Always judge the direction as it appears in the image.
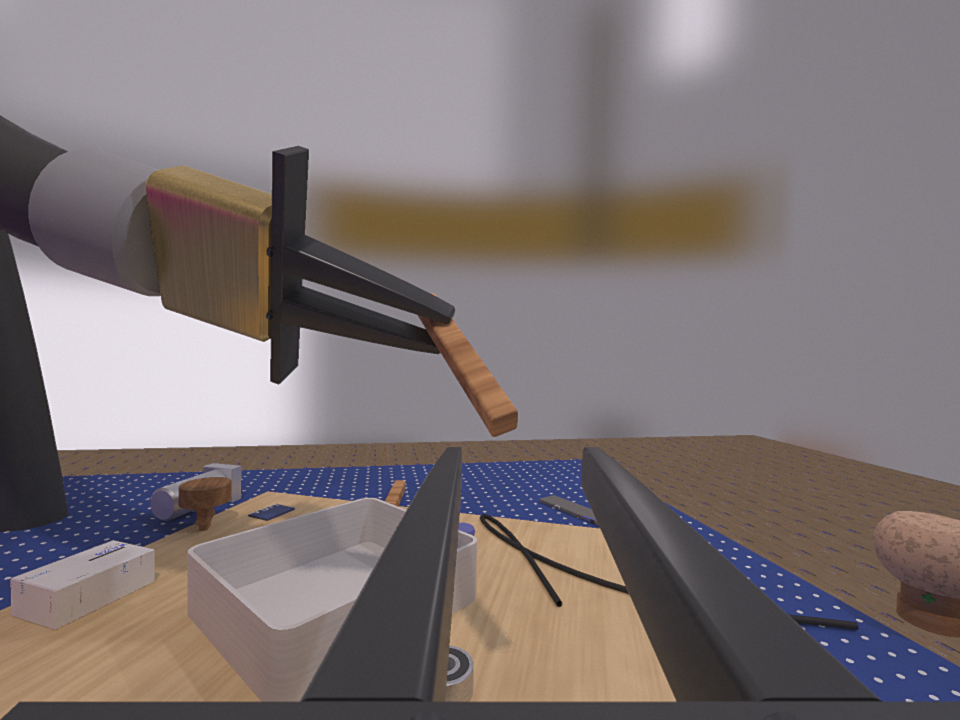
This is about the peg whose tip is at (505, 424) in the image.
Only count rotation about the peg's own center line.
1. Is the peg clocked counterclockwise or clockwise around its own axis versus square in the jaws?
counterclockwise
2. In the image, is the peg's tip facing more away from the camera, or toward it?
toward
